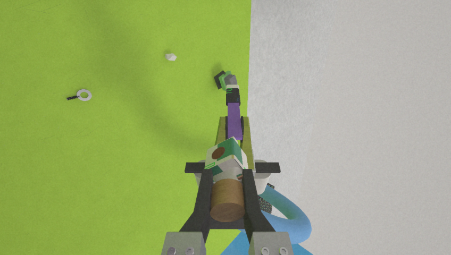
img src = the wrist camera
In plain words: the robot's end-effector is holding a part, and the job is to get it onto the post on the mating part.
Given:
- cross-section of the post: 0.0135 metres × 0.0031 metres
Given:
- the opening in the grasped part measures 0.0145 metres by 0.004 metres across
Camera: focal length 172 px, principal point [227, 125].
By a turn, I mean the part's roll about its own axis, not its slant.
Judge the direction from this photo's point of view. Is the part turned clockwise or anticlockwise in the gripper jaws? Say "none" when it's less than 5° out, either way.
anticlockwise
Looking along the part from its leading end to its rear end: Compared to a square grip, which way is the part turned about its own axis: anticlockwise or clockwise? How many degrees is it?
32° clockwise
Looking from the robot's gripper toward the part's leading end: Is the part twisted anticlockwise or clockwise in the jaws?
anticlockwise
